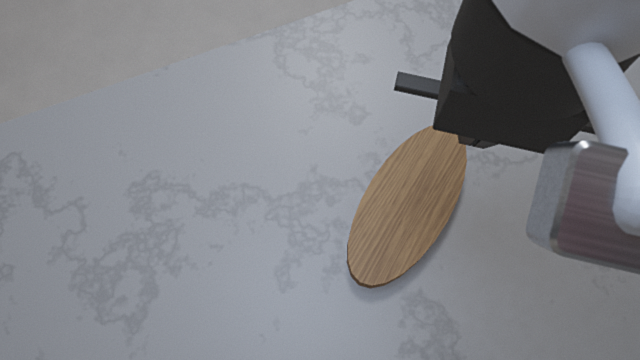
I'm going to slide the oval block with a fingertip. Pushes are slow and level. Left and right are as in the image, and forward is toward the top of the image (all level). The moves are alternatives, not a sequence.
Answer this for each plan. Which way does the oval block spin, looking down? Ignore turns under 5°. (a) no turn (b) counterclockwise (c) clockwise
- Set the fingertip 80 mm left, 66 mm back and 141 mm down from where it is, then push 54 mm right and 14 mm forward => b
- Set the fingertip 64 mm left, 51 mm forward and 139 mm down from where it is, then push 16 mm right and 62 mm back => b
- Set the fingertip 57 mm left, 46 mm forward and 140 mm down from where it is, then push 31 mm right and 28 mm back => a
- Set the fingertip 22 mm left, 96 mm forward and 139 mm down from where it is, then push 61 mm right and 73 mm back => c
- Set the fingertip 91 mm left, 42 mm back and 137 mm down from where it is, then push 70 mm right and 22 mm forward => b
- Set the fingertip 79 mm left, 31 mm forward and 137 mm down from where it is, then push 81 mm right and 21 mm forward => c
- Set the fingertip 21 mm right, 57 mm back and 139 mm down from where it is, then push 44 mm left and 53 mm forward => c
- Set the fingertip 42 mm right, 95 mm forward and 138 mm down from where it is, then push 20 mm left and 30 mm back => a
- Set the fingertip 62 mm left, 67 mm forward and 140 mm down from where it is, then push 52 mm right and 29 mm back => c
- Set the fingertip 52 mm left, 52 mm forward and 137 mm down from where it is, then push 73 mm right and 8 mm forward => c
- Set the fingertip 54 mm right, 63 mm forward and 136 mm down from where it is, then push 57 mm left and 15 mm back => b
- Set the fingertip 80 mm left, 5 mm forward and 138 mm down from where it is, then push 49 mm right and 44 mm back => b
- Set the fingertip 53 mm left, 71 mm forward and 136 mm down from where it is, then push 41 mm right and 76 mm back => a
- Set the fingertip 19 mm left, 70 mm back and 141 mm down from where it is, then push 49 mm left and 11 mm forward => c
